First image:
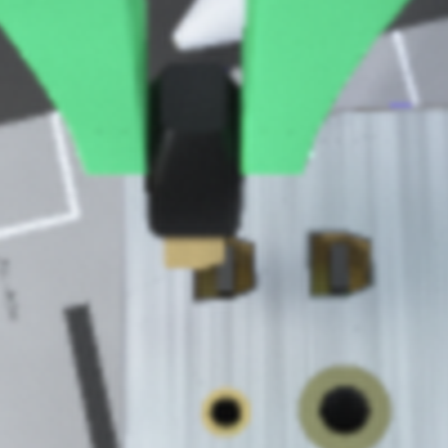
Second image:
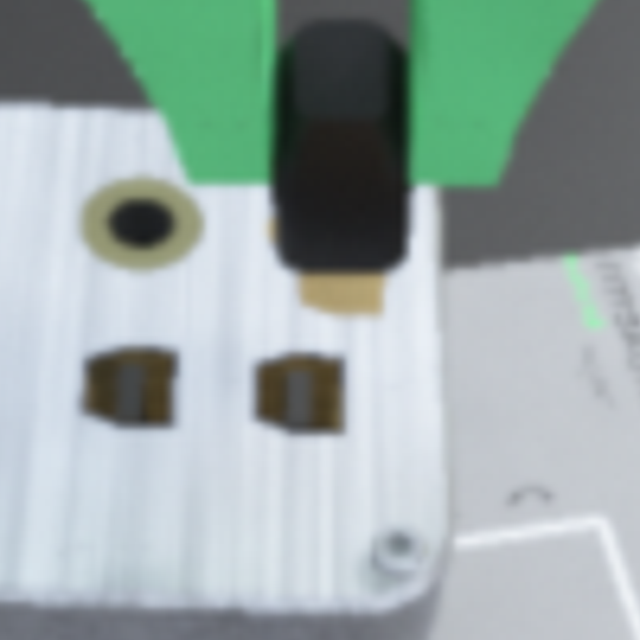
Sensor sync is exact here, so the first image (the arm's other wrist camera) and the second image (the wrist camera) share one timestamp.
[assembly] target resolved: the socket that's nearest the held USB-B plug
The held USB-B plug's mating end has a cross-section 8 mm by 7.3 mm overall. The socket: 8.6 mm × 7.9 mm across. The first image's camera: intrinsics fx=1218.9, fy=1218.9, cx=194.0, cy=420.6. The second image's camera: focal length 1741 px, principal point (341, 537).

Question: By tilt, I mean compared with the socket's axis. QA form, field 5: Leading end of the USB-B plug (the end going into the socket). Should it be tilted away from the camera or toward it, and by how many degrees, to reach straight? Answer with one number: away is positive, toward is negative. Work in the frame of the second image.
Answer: -11°
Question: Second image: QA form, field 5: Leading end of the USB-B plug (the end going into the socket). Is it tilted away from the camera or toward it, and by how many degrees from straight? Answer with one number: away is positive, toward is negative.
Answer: 11°
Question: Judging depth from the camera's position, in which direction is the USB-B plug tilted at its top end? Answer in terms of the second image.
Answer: Toward the camera's position
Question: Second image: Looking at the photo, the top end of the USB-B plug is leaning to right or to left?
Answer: left
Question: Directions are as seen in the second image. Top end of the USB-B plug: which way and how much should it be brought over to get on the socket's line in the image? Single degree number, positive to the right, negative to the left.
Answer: 3°
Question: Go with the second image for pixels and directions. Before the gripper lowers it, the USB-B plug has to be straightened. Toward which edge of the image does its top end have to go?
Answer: Right
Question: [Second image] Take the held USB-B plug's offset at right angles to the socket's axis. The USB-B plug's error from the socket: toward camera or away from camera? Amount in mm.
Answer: Away from camera, 1.6 mm.
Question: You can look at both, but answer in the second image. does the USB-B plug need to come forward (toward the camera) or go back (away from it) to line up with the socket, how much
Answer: forward, 1.6 mm
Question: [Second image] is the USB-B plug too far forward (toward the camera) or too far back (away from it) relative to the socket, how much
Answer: too far back, 1.6 mm
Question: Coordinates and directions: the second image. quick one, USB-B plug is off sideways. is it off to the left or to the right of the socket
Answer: to the right
